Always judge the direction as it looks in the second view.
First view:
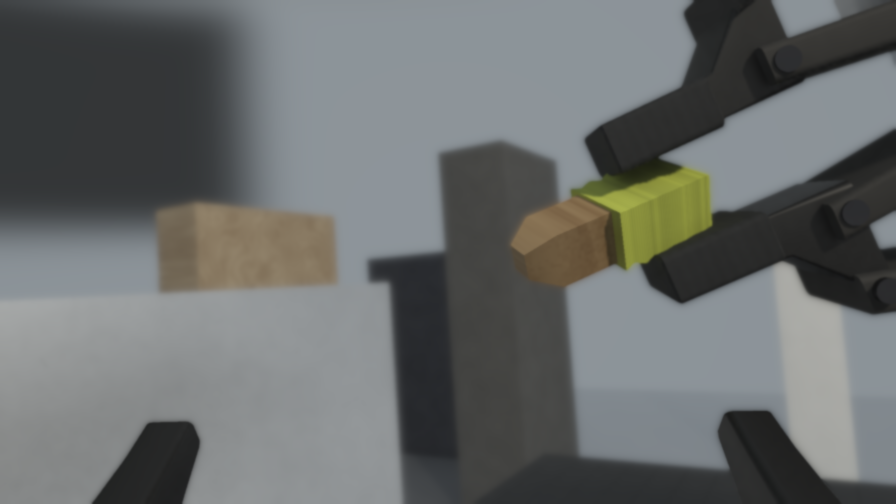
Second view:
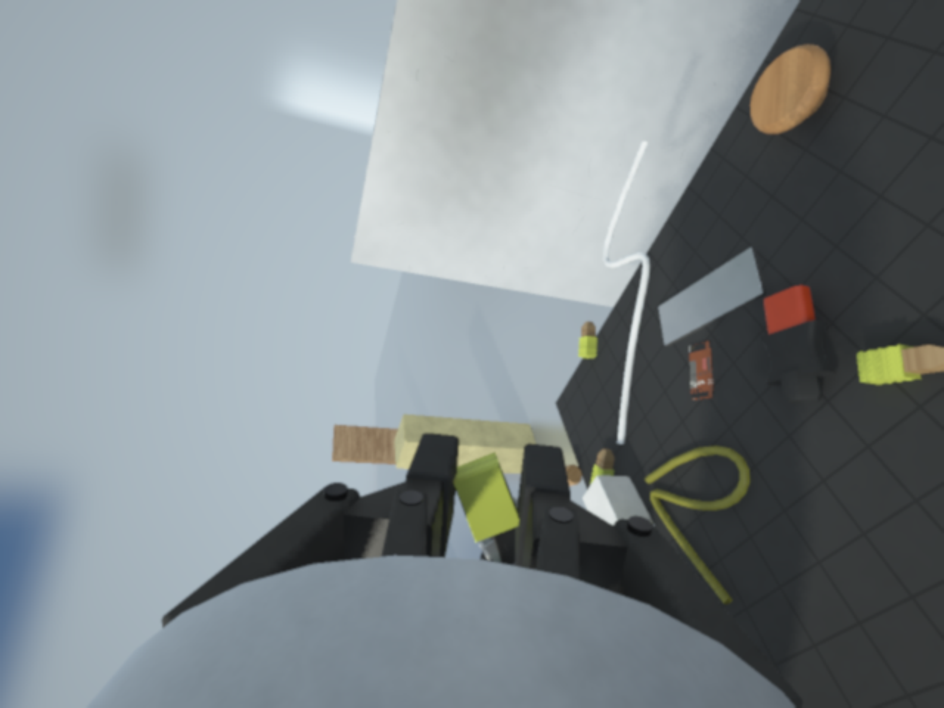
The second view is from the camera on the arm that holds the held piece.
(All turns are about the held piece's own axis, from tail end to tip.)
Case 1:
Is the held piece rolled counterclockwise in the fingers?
yes
